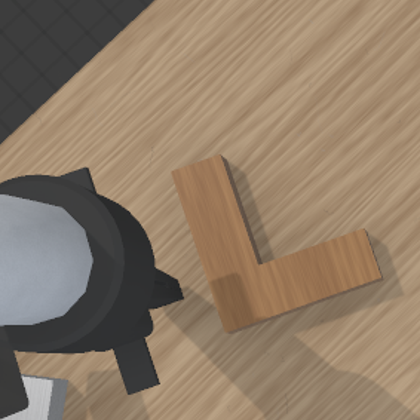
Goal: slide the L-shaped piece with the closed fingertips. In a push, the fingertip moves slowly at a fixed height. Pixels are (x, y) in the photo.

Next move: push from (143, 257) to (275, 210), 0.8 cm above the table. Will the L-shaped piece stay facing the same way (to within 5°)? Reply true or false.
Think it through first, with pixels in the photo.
In the photo, it goes mostly right.
The center of mass is at (263, 255).
The push's line passes above the center of mass.
Pushing right, above the center of mass, turns it clockwise.
Answer: false
